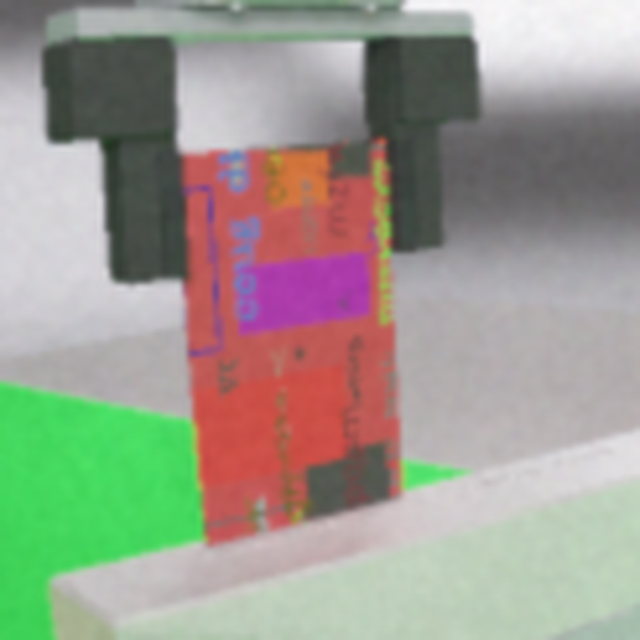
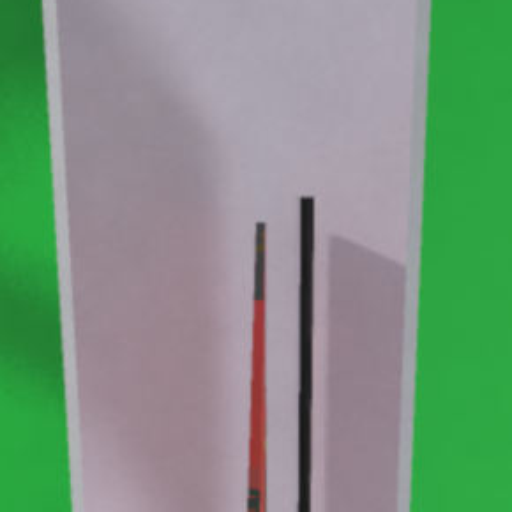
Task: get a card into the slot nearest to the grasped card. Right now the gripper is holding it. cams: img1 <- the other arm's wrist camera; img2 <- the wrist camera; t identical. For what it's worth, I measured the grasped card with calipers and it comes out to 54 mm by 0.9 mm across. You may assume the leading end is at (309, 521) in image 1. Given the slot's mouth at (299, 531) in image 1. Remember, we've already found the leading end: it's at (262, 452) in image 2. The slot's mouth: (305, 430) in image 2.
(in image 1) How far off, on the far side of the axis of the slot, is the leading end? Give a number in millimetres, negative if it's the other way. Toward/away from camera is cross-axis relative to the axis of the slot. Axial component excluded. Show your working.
Image 1: leading end at (309, 521), slot at (299, 531)
Image 2: leading end at (262, 452), slot at (305, 430)
Let g be the gap along the axis, d the offset away from image 1's camera, and s the offset to the right in image 1
s ≈ 2.3 mm
In image 1 it looks 2.2 mm out along the axis: 0.95 g + 0.3 d = 2.2
In image 2 it looks -4.4 mm across the axis (right is positive): 0.84 d - 0.54 s = -4.4
Solving: g = 3.5 mm, d = -3.8 mm
Answer: -3.8
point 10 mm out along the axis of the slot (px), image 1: (296, 490)
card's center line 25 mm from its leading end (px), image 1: (301, 416)
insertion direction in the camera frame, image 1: [0.04, 0.99, 0.16]
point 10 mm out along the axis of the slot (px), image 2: (306, 495)
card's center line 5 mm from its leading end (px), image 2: (261, 486)
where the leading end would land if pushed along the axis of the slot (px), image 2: (262, 430)
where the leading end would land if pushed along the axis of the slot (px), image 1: (310, 535)
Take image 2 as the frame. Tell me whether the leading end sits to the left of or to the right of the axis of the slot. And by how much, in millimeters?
4.4 mm left
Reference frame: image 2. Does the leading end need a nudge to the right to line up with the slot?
yes
